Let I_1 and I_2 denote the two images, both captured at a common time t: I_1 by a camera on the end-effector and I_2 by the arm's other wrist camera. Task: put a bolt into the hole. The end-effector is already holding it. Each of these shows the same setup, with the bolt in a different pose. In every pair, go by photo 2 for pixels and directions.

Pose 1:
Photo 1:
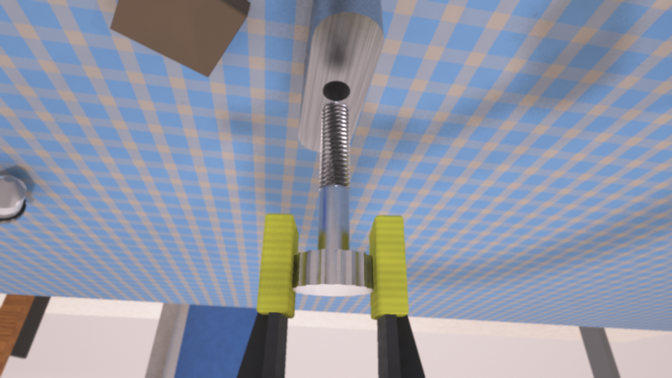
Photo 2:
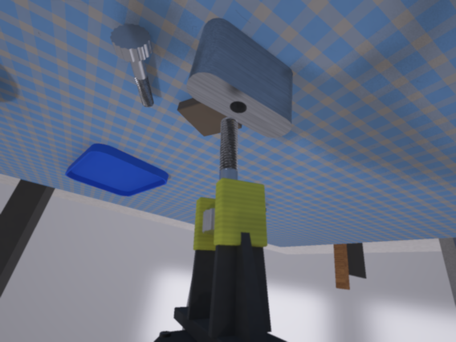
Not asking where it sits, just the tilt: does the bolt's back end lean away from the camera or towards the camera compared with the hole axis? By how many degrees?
2 degrees away
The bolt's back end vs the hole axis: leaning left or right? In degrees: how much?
7 degrees right
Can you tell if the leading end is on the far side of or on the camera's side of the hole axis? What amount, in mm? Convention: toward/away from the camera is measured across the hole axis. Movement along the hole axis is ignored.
1.3 mm to the camera's side
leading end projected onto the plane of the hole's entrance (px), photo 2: (232, 104)
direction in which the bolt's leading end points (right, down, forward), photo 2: [0.01, -0.92, 0.39]

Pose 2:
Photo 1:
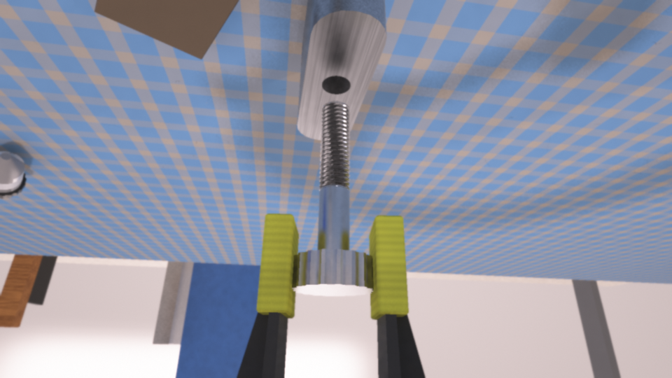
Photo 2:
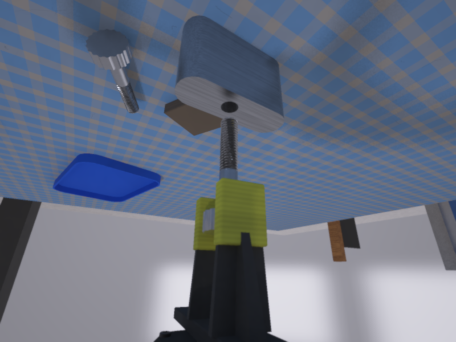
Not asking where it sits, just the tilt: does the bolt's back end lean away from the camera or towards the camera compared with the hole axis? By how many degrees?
0 degrees
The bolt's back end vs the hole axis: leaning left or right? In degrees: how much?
0 degrees
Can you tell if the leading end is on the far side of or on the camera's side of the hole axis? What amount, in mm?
0.0 mm
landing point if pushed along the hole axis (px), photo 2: (229, 107)
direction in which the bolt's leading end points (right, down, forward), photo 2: [0.01, -0.92, 0.39]

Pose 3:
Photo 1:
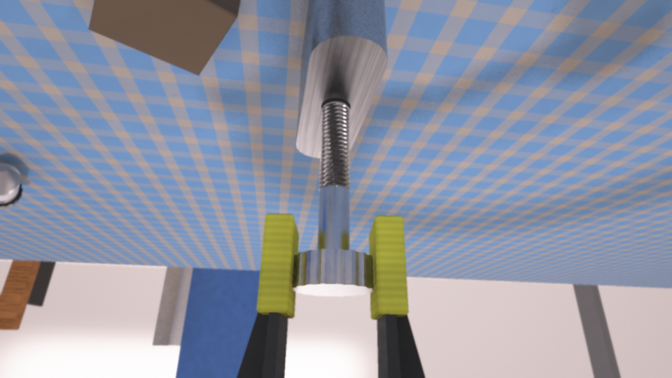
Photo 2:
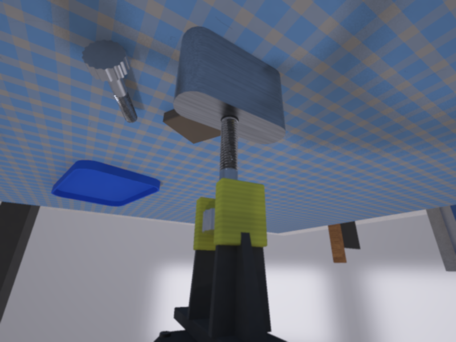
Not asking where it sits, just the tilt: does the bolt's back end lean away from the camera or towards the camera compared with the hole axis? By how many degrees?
0 degrees
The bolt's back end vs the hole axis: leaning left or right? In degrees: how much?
0 degrees
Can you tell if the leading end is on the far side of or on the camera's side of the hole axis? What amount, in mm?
0.0 mm
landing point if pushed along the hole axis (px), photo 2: (229, 120)
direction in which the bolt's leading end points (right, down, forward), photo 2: [0.02, -0.92, 0.39]

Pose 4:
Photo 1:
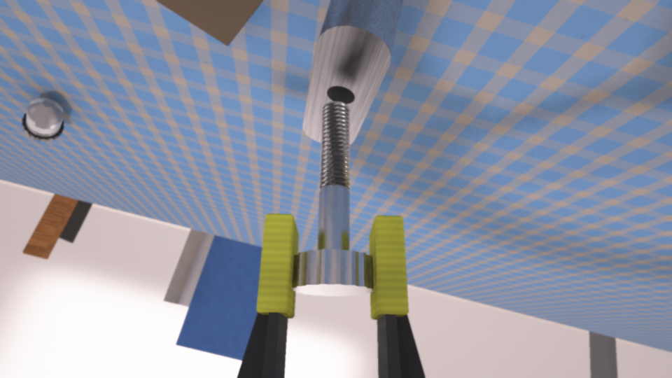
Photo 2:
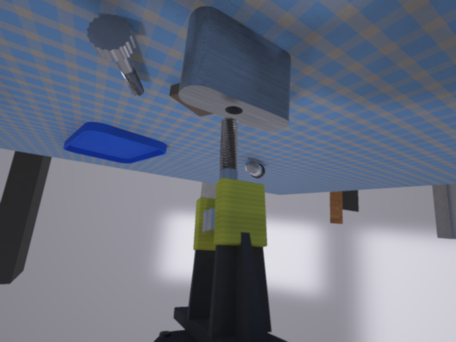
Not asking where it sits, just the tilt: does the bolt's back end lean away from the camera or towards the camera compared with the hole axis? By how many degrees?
11 degrees towards
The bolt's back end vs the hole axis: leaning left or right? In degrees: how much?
4 degrees right
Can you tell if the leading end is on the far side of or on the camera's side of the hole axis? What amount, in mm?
0.7 mm to the camera's side
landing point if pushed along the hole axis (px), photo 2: (230, 109)
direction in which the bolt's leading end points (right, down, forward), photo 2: [0.01, -0.92, 0.39]

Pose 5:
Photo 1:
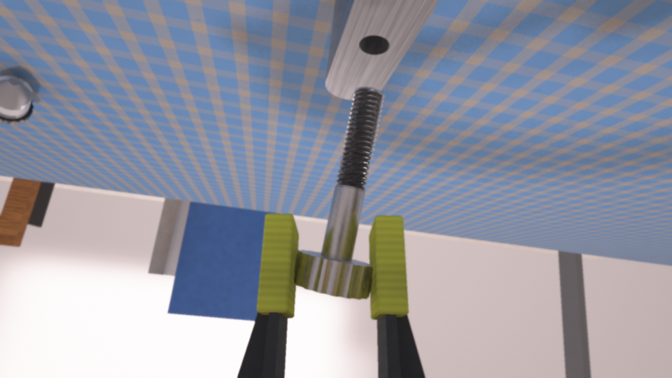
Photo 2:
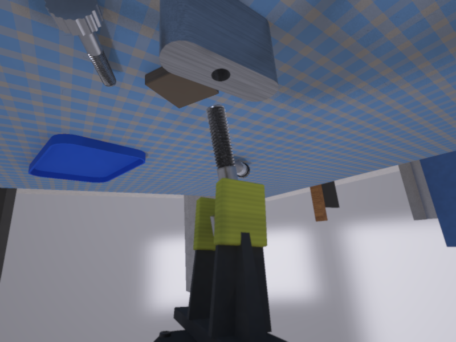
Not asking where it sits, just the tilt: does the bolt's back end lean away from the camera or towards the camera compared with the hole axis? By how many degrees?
9 degrees away
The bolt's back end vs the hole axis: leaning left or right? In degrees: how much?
6 degrees right
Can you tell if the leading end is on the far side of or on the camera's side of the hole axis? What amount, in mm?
1.4 mm to the camera's side
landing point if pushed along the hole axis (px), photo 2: (213, 74)
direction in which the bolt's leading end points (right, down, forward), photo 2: [-0.18, -0.98, 0.11]
